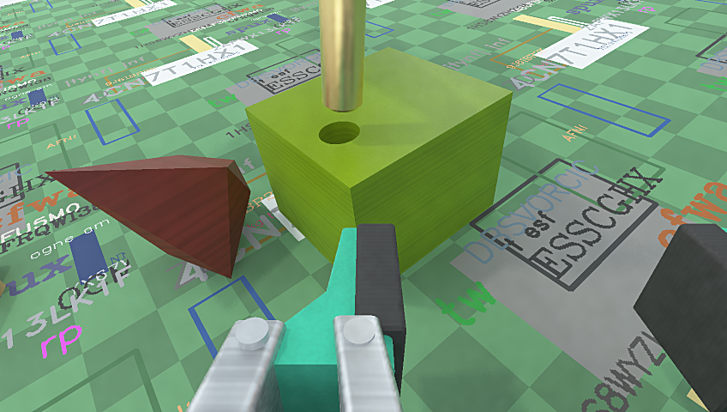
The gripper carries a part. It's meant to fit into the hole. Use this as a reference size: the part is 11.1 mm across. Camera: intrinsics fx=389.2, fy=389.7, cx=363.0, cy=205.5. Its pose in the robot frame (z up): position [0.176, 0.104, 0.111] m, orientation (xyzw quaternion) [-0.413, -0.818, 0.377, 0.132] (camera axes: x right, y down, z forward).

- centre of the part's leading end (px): [342, 105]
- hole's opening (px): [339, 132]
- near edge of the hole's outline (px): [340, 143]
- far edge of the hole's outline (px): [337, 121]
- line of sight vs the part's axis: 64.7°
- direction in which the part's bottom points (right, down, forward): [-0.04, 0.77, 0.64]
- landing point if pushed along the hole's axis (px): [346, 134]
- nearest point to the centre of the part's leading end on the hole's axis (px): [334, 103]

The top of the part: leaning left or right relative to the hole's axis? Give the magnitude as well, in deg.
right, 7.9°

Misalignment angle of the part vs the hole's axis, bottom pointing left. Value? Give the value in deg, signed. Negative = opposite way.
7.9

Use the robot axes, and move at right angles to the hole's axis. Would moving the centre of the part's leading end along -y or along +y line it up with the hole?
-y

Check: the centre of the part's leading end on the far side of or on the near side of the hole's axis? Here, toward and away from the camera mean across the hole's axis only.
near side

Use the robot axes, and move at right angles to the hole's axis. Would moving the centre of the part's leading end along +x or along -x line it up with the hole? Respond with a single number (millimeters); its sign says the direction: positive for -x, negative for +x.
-0.3

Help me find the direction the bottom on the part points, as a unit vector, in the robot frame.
[0.13, -0.06, -0.99]

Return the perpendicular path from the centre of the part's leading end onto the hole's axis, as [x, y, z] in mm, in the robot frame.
[0.3, -2.7, 0.0]

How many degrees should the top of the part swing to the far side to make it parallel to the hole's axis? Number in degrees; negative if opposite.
-2.5

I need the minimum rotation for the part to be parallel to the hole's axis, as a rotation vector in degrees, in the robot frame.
[4, 7, 0]
